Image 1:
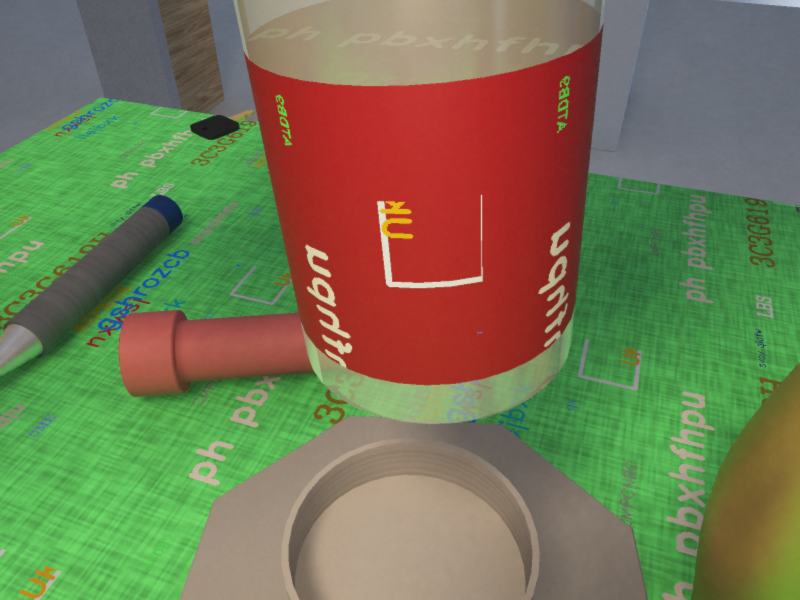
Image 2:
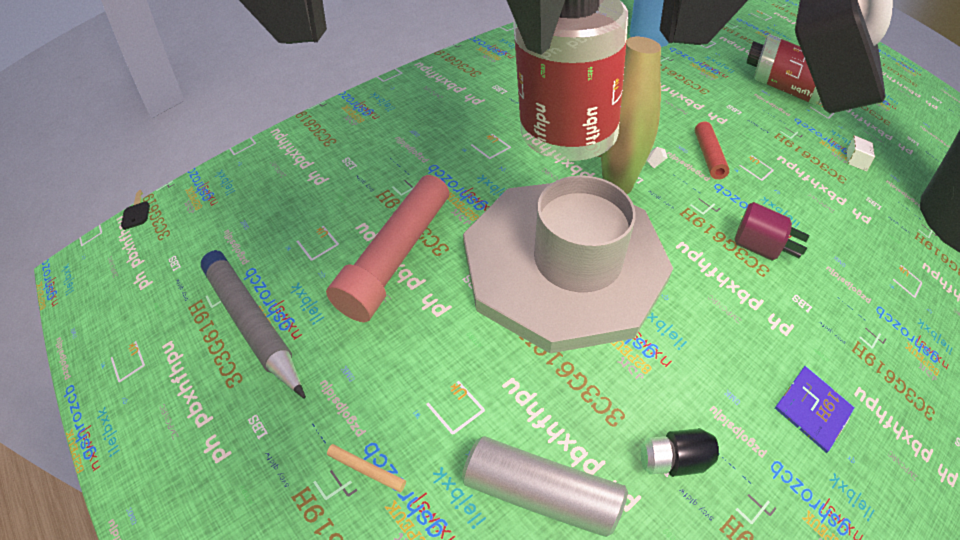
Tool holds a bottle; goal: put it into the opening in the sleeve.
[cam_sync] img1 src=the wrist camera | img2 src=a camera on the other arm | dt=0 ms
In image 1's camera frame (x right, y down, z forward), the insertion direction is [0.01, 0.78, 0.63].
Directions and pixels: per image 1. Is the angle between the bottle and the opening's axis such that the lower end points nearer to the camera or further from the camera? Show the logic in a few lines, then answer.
If it were straight, the bottle would be seen about 48° from end-on
It's seen about 50° from end-on
Its top leans 50 - 48 = 2° further from the camera, so its lower end points nearer to the camera
So: Nearer
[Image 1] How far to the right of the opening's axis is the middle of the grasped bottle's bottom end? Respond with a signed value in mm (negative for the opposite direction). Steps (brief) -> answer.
Lower end at [437, 334], opening at [410, 538]
Gap along the axis ≈ 42.5 mm
Pushed straight in, it lands at [432, 471]
Its miss has a component of 20.2 px to the right
Scale that way ≈ 4.52 px/mm
Offset = 20.2 / 4.52 = 4.5 mm
So: 4.5
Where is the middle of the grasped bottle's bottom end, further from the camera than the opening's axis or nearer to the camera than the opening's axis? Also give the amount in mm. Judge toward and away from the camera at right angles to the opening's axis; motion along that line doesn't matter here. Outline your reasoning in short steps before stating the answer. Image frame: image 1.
Image 1: lower end at [437, 334], opening at [410, 538]
Image 2: lower end at [569, 130], opening at [587, 208]
Let g be the gap along the axis, d the offset away from image 1's camera, and s the offset to the right in image 1
s ≈ 4.5 mm
In image 1 it looks 36.8 mm out along the axis: 0.52 g + 0.85 d - 0.02 s = 36.8
In image 2 it looks 37.5 mm out along the axis: 0.72 g + 0.23 d + 0.66 s = 37.5
Solving: g = 42.4 mm, d = 17.5 mm
So: 17.5 mm further
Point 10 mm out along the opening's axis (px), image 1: [410, 511]
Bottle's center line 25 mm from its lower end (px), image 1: [431, 220]
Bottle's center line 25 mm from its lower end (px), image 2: [570, 90]
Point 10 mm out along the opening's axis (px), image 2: [589, 195]
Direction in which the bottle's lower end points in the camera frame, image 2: [0.10, 0.59, 0.80]
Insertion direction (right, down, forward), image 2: [0.02, 0.62, 0.78]
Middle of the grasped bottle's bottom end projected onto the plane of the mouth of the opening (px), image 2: [562, 191]
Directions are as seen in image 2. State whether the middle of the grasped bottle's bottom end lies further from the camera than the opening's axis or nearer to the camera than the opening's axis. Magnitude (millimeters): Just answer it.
10.5 mm further
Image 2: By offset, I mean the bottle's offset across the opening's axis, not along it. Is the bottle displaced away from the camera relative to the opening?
Yes
